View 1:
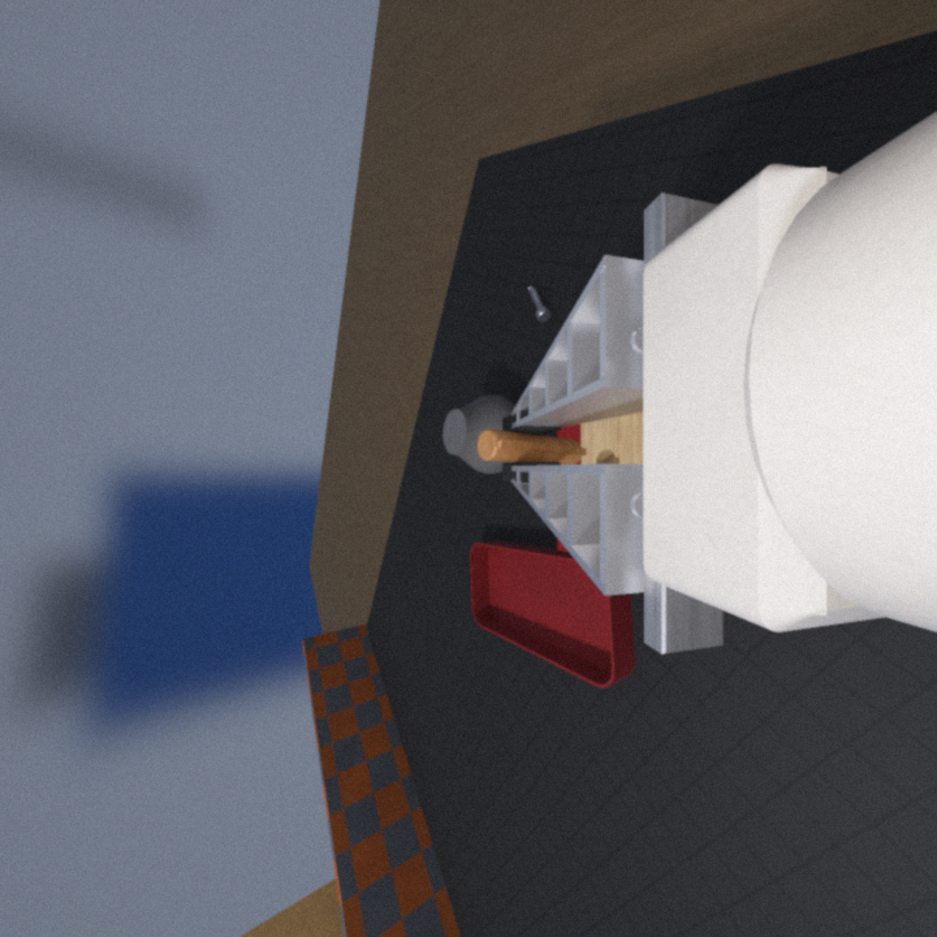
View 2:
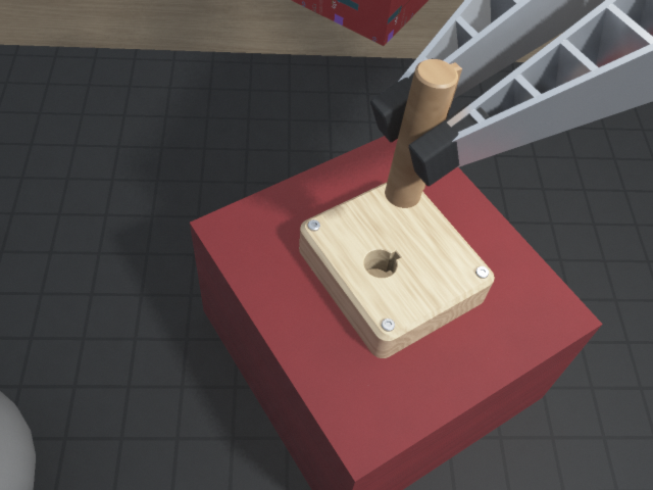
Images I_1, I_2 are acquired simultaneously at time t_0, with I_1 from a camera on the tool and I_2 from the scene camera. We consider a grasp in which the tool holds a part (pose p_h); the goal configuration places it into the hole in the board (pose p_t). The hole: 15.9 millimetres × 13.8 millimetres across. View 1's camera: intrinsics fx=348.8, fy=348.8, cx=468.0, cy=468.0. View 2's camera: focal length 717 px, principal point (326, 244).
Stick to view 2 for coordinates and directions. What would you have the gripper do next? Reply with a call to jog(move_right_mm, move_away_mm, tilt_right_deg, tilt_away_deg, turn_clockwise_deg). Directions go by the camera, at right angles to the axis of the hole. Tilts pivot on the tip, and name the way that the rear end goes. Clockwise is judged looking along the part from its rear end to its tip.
jog(-2.1, -7.0, -1, -3, -1)
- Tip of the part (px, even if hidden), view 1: (572, 452)
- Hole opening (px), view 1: (605, 460)
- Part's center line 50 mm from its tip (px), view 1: (501, 446)
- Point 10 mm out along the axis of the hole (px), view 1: (594, 460)
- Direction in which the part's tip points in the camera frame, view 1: [0.81, 0.03, 0.59]
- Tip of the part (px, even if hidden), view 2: (402, 195)
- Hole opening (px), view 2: (380, 263)
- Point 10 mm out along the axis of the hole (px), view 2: (383, 249)
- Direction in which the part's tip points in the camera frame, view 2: [-0.10, 0.59, 0.80]
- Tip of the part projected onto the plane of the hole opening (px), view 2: (388, 250)
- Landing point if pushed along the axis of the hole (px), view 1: (615, 454)
